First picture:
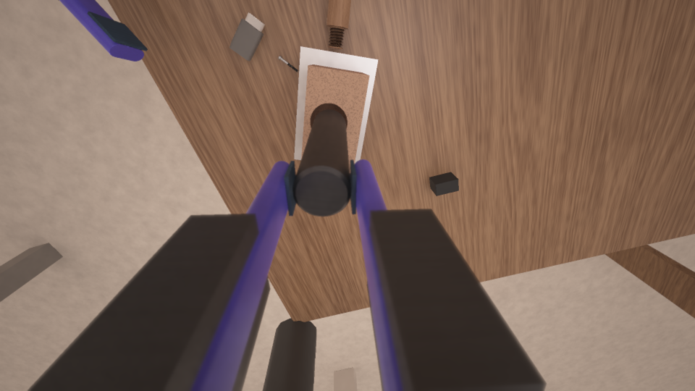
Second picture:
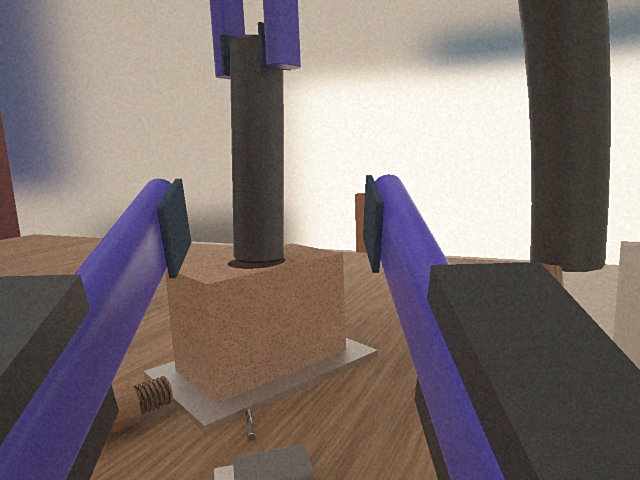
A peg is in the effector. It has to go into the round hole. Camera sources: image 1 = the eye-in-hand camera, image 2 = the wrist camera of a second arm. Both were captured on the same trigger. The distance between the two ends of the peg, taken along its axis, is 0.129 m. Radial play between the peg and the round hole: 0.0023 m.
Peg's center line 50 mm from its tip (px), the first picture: [327, 143]
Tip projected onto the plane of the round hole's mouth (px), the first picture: [329, 125]
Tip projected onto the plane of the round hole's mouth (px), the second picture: [259, 260]

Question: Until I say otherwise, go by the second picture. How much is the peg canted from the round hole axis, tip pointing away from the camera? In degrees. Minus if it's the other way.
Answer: -1.3
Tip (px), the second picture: [259, 259]

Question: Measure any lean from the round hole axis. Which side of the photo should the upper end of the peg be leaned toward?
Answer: The left.
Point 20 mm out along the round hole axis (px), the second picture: [254, 229]
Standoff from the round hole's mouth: 1 mm
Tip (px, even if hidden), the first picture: [329, 125]
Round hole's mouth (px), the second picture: [256, 261]
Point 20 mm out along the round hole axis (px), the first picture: [328, 127]

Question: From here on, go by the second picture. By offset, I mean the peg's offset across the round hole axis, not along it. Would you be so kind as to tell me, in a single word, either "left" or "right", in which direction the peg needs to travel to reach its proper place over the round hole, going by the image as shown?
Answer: left

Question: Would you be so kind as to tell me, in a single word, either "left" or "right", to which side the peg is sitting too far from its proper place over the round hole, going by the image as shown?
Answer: right
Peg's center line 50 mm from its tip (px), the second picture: [258, 178]
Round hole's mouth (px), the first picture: [328, 122]

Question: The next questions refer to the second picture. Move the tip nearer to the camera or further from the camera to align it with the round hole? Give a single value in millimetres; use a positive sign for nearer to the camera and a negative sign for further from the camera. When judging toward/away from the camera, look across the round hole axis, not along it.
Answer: 2
